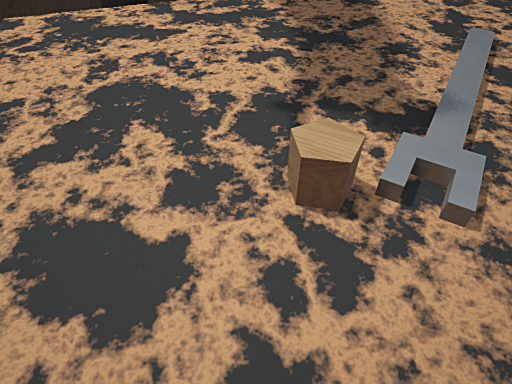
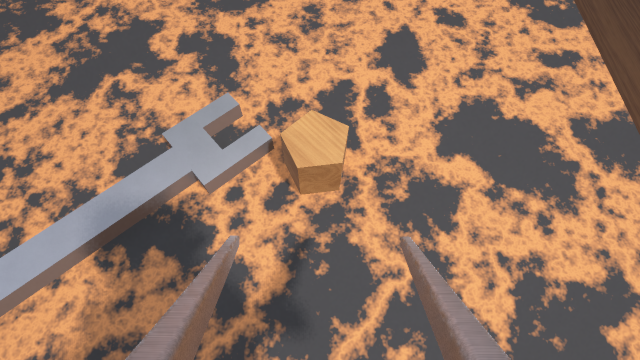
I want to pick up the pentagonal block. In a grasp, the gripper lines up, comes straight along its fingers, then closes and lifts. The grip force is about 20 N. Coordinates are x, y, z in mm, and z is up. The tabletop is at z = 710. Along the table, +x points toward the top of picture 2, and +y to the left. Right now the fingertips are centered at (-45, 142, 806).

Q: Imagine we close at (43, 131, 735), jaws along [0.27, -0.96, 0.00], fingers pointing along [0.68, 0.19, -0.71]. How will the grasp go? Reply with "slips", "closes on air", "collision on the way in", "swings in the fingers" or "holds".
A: collision on the way in
